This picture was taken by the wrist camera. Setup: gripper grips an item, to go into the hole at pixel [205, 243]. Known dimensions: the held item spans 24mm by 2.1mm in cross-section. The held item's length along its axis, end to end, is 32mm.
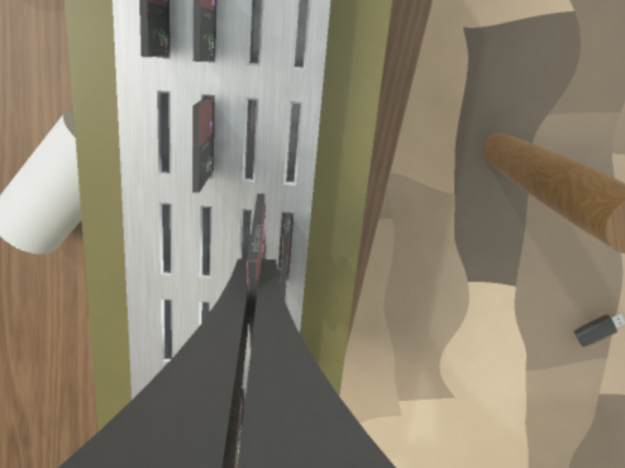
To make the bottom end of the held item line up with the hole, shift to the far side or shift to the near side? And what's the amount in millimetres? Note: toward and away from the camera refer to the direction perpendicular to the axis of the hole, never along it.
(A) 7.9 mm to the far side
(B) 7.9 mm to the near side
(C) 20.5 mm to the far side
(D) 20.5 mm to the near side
C

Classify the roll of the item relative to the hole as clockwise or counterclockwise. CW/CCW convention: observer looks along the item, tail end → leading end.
counterclockwise

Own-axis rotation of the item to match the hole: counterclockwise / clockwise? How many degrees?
3° clockwise

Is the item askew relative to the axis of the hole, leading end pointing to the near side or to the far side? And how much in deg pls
9° to the near side

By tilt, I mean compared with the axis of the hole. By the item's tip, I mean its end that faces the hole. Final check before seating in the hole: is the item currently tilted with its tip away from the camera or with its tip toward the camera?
It is tilted with its tip 9° toward the camera.

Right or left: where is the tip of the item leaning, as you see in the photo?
left
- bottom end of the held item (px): x=261, y=233
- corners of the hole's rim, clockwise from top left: x=202, y=207, x=210, y=208, x=209, y=276, x=201, y=276
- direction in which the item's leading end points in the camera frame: [-0.01, -0.51, 0.86]
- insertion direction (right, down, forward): [-0.01, -0.36, 0.93]
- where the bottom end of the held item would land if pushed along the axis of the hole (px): x=267, y=201
